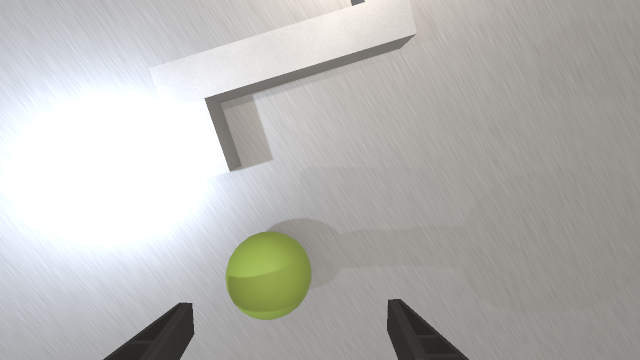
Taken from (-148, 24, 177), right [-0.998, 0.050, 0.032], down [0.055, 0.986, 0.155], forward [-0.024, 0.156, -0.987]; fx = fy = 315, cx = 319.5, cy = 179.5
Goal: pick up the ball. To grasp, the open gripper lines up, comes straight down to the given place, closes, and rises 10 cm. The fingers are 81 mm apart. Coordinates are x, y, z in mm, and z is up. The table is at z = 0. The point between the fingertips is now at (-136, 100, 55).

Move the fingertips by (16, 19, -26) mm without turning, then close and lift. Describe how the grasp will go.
A finger catches its edge, and pushes it aside.

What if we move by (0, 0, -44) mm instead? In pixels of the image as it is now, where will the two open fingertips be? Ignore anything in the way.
(222, 271) and (367, 269)

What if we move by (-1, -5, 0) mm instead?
(194, 307) and (389, 304)
